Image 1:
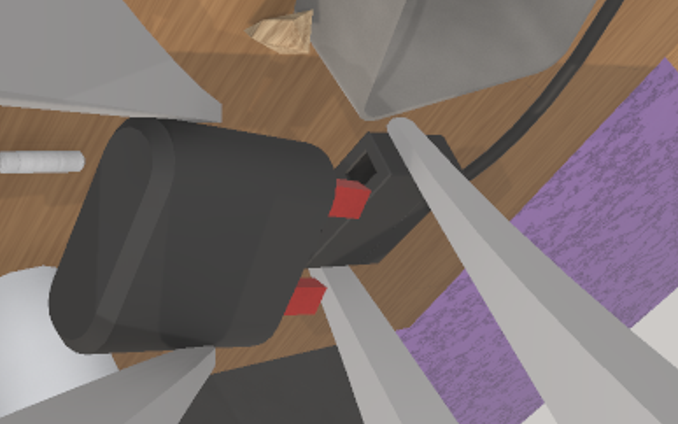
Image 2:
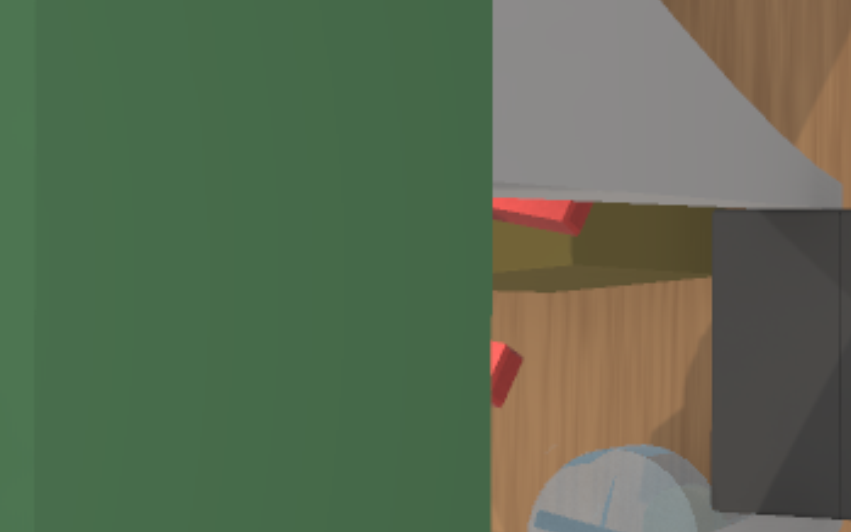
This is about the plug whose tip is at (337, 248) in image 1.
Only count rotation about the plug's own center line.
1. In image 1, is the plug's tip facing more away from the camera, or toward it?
away
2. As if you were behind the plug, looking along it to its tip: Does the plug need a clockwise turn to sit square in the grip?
no
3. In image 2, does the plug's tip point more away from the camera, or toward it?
toward
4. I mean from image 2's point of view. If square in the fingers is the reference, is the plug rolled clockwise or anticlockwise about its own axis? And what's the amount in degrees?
25° anticlockwise
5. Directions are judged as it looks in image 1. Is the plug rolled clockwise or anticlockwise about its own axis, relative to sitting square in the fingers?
clockwise
